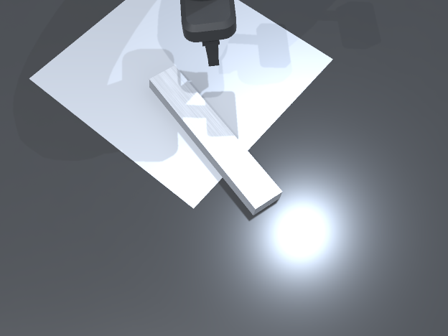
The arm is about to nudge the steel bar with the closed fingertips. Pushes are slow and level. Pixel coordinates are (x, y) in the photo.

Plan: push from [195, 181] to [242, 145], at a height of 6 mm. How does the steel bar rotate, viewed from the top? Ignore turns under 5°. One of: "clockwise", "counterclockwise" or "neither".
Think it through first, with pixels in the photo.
In the photo, it goes mostly right.
The center of mass is at [211, 136].
The push's line passes below the center of mass.
Pushing right, below the center of mass, turns it counterclockwise.
Answer: counterclockwise
